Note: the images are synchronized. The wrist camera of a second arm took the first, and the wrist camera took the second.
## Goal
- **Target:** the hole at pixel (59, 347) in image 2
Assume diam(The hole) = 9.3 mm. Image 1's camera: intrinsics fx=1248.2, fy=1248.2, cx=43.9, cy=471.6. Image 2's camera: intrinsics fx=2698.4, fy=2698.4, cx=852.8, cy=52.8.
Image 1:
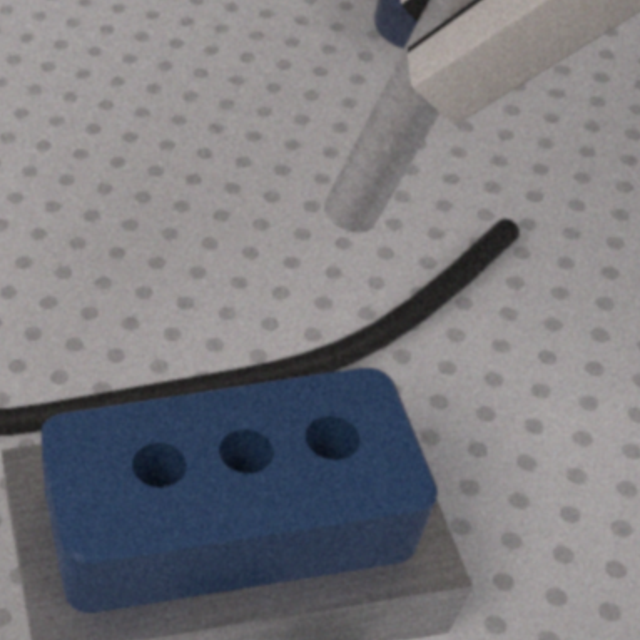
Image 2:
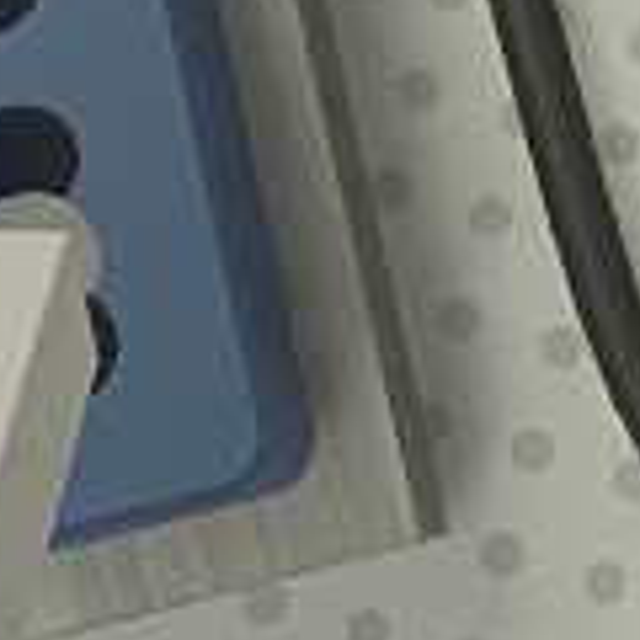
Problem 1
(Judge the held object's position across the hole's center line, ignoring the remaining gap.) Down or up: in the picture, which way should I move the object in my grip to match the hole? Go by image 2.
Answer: down

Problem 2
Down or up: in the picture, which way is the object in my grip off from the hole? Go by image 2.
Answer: up

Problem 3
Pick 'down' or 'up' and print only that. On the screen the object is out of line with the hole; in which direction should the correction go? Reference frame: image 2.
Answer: down

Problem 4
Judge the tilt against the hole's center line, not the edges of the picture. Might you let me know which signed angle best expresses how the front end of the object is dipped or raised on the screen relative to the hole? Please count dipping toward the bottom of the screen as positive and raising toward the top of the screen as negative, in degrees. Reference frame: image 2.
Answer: -12.9°

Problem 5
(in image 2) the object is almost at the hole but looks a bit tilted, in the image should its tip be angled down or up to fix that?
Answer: its tip should be angled down.

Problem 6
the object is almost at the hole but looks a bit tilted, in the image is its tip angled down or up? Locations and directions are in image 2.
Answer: its tip is angled up.

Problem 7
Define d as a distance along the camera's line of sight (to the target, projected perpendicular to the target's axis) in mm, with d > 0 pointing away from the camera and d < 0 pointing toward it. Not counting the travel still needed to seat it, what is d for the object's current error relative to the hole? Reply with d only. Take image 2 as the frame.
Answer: -9
